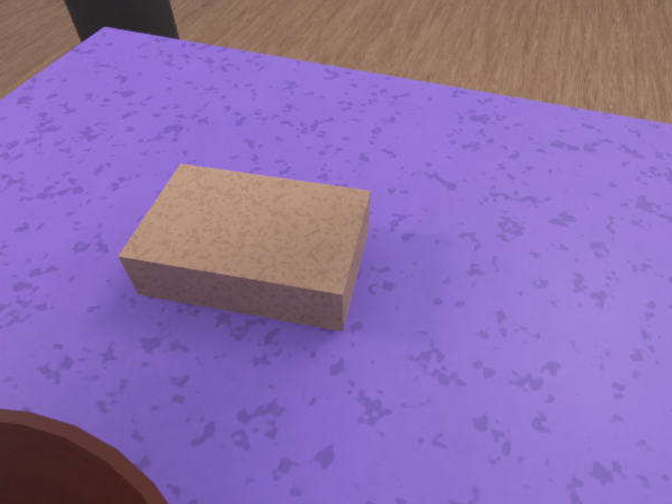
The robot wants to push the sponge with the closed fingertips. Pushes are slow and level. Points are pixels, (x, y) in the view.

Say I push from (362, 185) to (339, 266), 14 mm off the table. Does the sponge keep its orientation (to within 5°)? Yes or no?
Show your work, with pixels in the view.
In the view, it goes mostly down.
The center of mass is at (256, 241).
The push's line passes right of the center of mass.
Pushing down, right of the center of mass, turns it clockwise.
Answer: No
